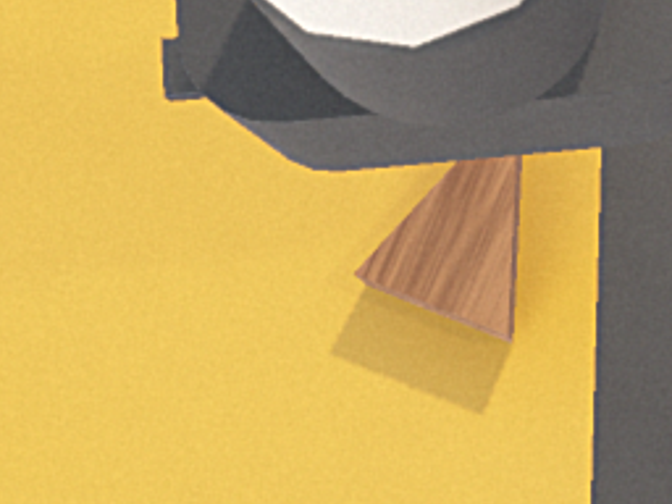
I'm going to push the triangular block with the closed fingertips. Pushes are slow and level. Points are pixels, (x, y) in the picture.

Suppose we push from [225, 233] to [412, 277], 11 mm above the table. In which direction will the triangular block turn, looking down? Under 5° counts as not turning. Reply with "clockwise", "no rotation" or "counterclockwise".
counterclockwise
